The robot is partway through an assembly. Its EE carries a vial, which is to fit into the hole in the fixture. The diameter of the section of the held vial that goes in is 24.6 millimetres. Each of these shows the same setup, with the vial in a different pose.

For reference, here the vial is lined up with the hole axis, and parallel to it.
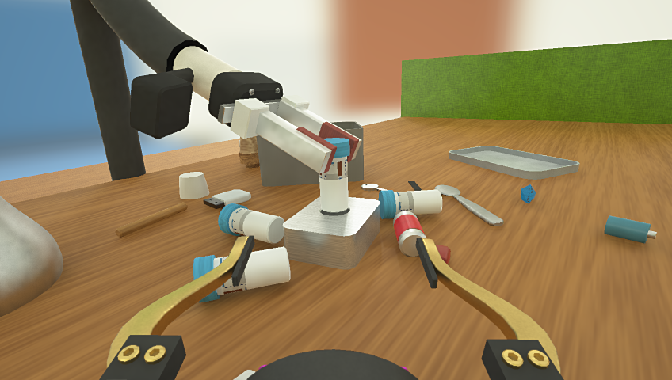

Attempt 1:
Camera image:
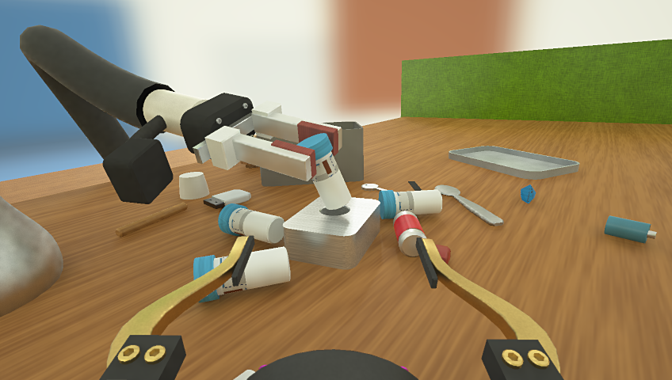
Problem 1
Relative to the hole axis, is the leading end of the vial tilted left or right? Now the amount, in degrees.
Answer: right, 21°

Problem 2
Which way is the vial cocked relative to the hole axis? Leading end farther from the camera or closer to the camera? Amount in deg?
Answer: farther, 8°
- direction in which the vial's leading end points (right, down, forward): [0.39, 0.83, 0.40]

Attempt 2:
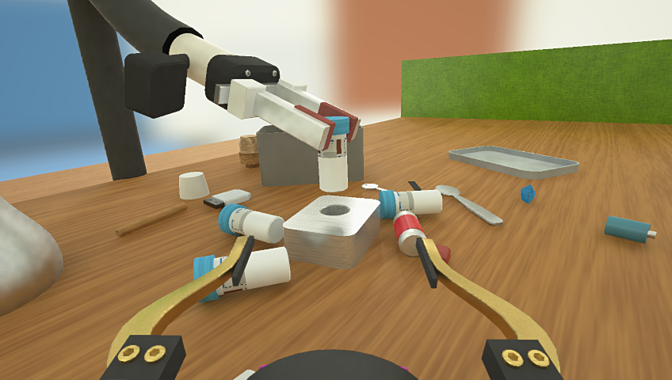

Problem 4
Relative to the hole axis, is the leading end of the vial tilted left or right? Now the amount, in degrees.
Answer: 0°

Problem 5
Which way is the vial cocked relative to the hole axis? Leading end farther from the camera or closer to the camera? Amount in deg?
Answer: 0°
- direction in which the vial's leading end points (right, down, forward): [0.04, 0.95, 0.30]

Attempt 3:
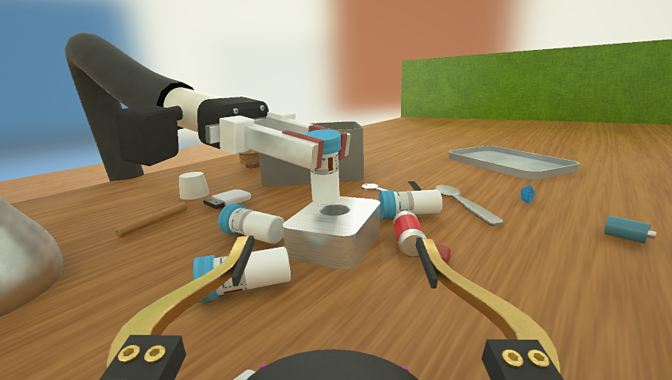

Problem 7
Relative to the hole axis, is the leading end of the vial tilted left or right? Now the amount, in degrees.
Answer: 0°

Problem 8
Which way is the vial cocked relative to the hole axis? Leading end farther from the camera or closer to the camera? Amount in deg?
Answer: farther, 9°
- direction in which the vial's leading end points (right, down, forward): [0.03, 0.89, 0.46]
